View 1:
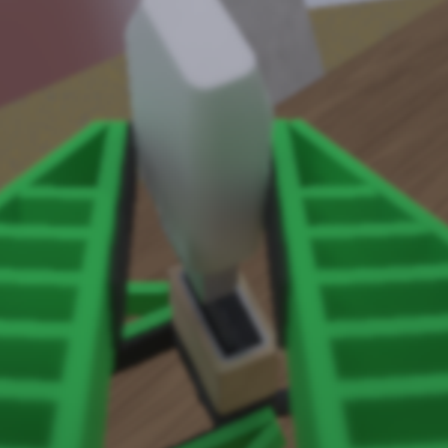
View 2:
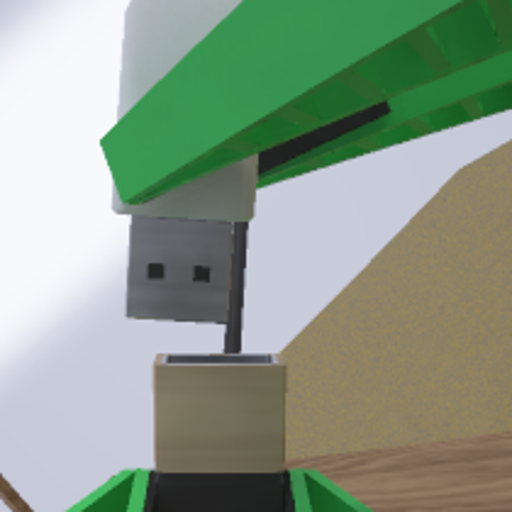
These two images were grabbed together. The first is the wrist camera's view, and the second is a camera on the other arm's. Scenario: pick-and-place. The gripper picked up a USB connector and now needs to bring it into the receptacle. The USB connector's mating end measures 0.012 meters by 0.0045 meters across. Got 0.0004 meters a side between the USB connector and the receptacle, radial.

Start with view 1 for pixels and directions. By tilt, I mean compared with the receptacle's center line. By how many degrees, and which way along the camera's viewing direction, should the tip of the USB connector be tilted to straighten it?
3° toward the camera
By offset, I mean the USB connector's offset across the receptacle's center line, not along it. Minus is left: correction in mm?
2.5 mm
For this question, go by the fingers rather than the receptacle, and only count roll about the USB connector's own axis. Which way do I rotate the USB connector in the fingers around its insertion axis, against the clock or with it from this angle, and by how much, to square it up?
With the clock, 25°
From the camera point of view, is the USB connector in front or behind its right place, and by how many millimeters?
Behind, 4.5 mm
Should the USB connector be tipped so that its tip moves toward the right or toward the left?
Its tip should move toward the right.
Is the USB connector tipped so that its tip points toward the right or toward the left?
Its tip points toward the left.
